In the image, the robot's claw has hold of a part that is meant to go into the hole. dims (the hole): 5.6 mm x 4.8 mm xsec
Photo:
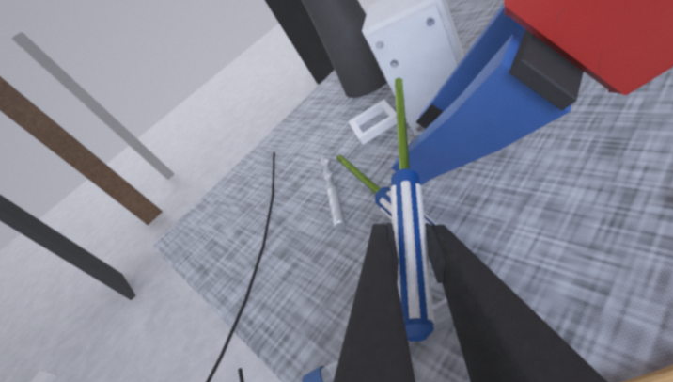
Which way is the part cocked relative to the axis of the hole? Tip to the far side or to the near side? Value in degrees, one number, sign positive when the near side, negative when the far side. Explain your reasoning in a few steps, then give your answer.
If it were straight, the part would be seen about 27° from end-on
It's seen about 37° from end-on
Its tail end leans 37 - 27 = 10° to the far side, so its tip points to the near side
=> 10
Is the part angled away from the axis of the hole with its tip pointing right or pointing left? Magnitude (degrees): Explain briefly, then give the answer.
Tip at (398, 80)
50 mm back along its center line: (403, 145)
If it were straight, that would be at (394, 131)
The difference has a component of 9.9 px right
At about 2.11 px/mm, that's 9.9 / 2.11 = 4.7 mm
Its tail end leans asin(4.7 / 50) = 5° that way, so its tip points left
=> 5° left
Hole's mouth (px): (394, 63)
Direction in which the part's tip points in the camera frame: [0.00, -0.81, 0.59]
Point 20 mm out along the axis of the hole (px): (392, 79)
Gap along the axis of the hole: 19.0 mm
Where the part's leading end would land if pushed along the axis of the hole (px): (399, 65)
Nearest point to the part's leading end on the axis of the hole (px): (392, 78)
